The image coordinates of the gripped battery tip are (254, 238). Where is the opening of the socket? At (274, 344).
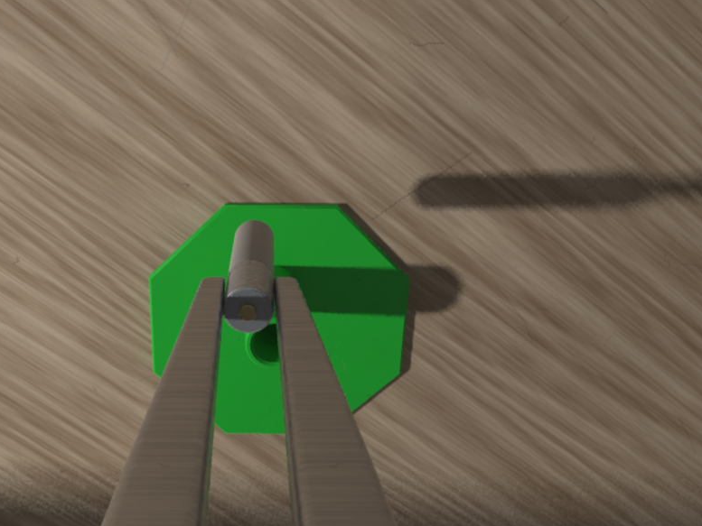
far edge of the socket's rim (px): (275, 363)
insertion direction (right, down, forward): [0.00, -0.34, 0.94]
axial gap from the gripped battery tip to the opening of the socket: 0.3 mm
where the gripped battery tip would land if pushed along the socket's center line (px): (254, 237)
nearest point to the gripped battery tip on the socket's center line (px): (274, 345)
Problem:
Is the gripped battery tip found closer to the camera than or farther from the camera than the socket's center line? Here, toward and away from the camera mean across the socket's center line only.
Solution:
closer
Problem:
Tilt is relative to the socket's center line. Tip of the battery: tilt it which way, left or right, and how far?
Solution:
2° to the left
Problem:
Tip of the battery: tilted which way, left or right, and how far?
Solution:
2° to the right
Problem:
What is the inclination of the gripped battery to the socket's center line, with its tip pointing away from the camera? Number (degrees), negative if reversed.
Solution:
0
